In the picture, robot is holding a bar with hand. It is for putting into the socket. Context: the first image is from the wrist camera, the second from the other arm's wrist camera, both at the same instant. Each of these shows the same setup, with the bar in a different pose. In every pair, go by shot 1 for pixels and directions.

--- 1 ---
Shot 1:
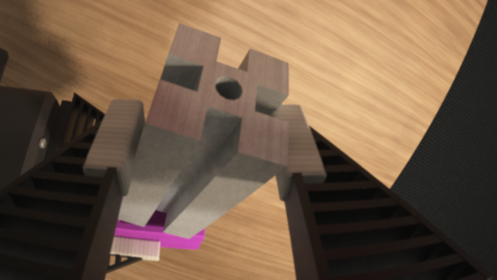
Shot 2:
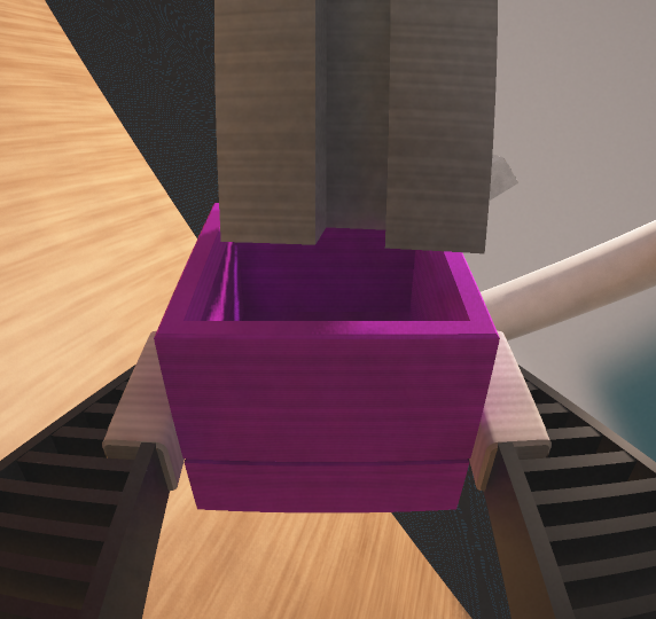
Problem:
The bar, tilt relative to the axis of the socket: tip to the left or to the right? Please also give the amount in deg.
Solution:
left, 11 degrees
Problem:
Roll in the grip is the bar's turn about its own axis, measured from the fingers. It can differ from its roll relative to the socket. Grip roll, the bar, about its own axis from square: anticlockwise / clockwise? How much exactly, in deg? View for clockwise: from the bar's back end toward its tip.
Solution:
clockwise, 8 degrees
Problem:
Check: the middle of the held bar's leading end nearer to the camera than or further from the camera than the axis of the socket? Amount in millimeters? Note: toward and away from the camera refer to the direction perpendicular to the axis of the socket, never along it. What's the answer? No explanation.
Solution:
nearer, 4.7 mm
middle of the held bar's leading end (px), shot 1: (161, 196)

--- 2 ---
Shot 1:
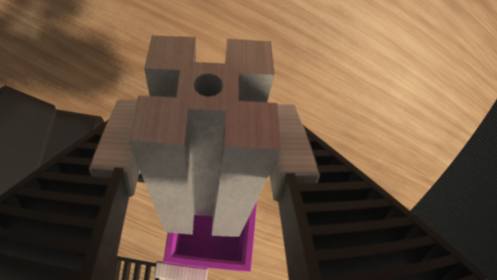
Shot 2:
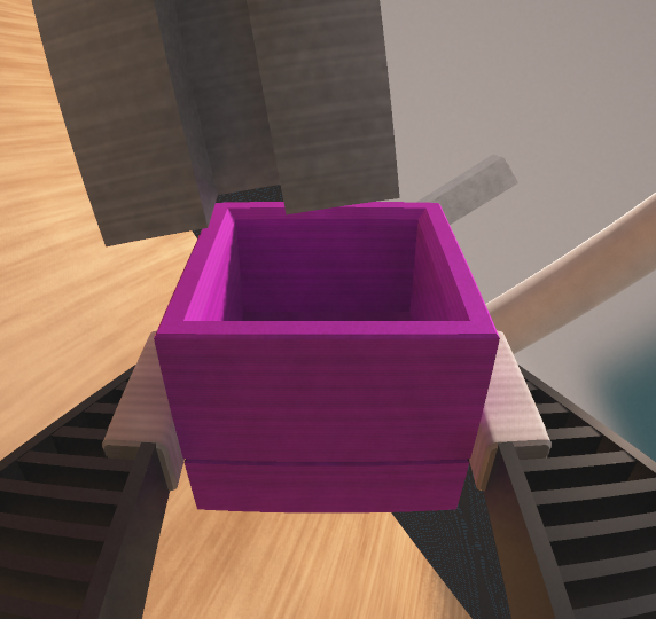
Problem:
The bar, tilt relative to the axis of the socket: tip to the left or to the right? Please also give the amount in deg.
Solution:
right, 1 degree
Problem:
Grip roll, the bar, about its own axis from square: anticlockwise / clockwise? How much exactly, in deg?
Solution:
clockwise, 2 degrees
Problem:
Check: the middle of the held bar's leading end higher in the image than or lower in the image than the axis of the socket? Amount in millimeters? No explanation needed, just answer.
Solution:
higher, 9.2 mm
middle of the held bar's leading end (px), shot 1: (204, 200)

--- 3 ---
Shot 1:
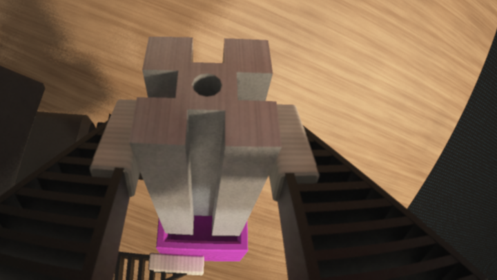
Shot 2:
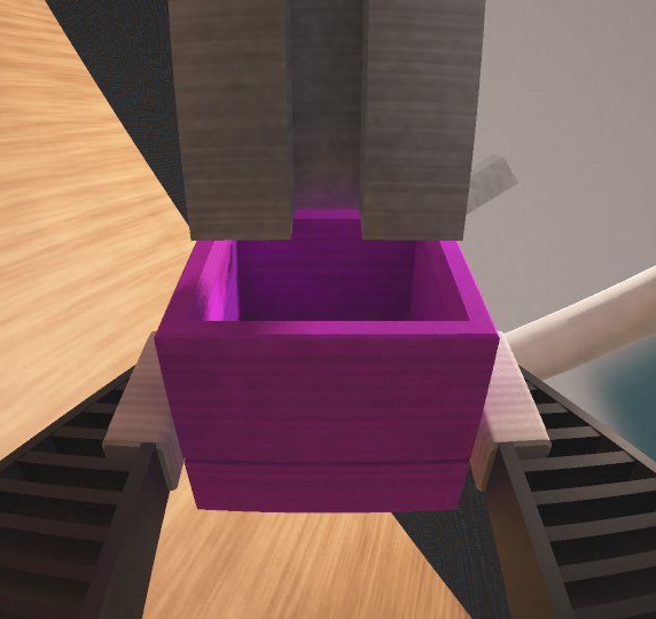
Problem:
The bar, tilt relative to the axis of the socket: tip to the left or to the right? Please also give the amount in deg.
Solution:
0 degrees
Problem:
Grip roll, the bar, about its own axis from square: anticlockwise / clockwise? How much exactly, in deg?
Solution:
0 degrees
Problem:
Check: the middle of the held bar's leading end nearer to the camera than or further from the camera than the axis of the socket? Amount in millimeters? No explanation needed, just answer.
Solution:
0.0 mm
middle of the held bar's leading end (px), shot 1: (203, 200)

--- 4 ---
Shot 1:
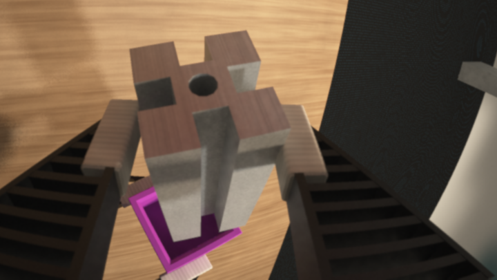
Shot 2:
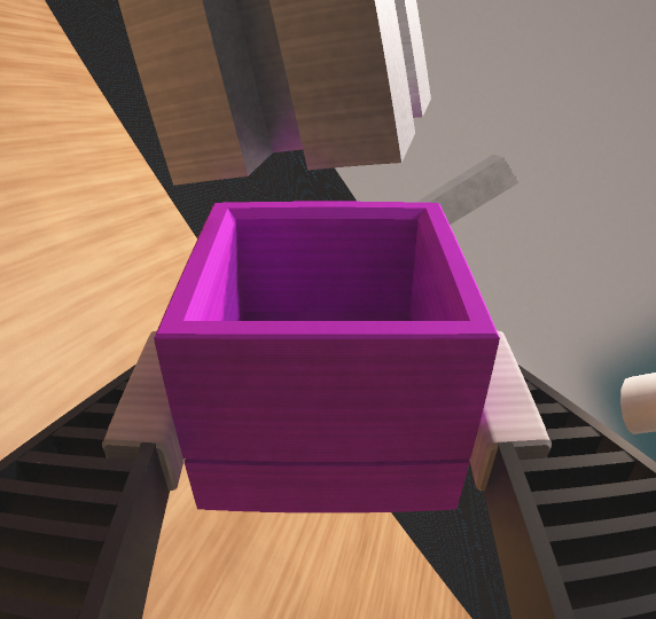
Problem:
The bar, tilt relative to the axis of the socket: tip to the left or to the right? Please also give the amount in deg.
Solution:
right, 6 degrees
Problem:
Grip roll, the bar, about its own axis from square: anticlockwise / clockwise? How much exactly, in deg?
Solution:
anticlockwise, 15 degrees
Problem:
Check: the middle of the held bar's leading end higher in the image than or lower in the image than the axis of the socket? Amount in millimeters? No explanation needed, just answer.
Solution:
higher, 5.4 mm
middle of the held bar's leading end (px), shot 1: (201, 200)

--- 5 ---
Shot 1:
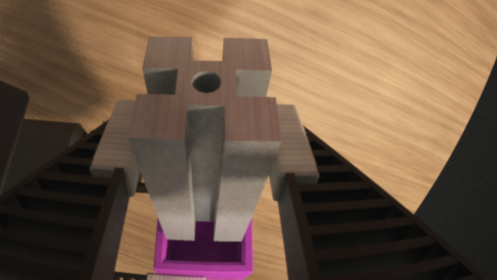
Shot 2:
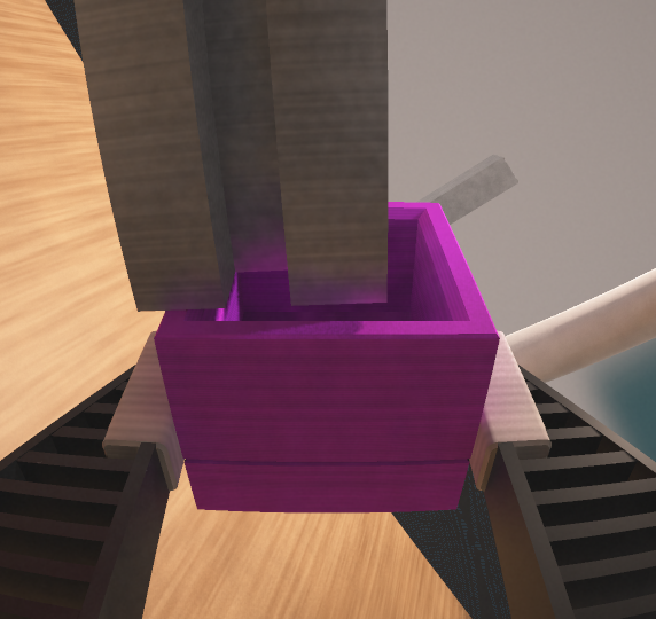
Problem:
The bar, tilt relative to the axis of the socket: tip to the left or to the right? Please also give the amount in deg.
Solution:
right, 1 degree
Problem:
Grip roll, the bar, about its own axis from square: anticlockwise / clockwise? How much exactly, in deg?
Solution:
0 degrees
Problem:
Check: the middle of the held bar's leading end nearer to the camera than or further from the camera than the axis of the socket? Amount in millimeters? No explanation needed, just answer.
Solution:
further, 8.0 mm
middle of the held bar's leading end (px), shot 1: (205, 206)
